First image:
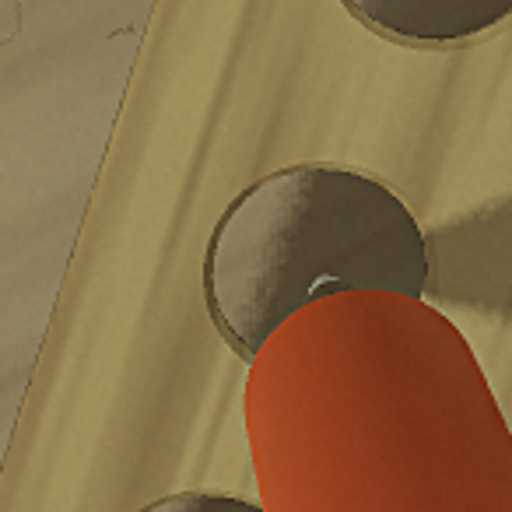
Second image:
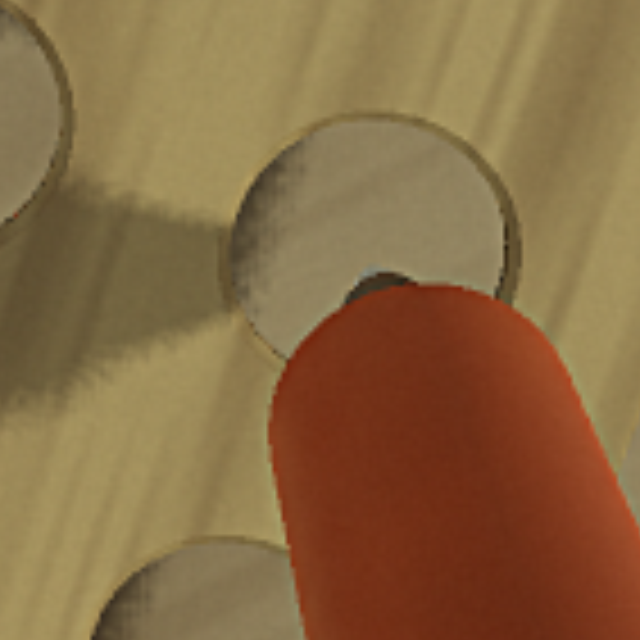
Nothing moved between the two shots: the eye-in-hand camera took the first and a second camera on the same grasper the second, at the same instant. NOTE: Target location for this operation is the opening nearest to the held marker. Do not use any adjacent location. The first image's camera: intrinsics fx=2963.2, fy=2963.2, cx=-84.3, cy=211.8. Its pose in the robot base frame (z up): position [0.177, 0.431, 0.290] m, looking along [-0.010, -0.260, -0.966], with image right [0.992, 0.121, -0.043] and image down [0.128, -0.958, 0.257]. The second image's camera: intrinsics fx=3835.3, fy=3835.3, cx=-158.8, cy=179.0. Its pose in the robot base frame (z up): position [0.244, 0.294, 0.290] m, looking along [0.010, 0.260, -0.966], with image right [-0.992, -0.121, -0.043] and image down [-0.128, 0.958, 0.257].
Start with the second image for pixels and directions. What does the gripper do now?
It's lined up and straight, so guide it straight in.
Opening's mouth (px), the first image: [320, 275]
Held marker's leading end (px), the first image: [325, 285]
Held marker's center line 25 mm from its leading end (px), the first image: [354, 374]
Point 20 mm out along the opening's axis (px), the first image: [342, 343]
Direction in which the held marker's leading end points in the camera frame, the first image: [0.04, -0.26, 0.97]
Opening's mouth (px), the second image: [369, 257]
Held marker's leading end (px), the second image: [374, 277]
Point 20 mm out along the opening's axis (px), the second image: [397, 345]
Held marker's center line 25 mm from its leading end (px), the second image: [411, 393]
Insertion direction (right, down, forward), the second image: [0.04, -0.26, 0.97]
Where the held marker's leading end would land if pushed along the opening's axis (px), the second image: [368, 261]
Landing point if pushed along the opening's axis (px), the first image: [321, 272]
